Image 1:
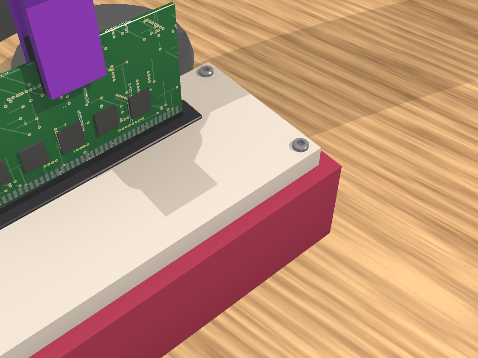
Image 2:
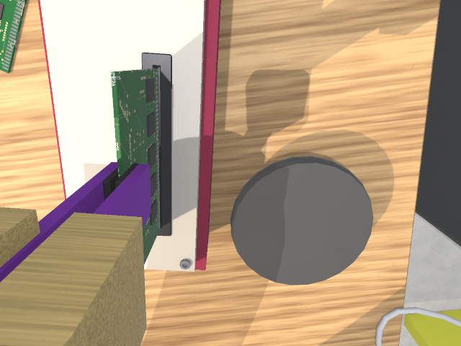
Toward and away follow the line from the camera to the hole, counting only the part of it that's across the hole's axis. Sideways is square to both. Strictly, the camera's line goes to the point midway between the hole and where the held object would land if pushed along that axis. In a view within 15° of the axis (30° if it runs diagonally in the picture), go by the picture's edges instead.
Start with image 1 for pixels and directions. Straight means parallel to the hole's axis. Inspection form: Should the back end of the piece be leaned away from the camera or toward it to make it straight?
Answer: The back end should be leaned 1.5° away from the camera.
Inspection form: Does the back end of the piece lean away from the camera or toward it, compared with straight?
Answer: The back end leans 1.5° toward the camera.
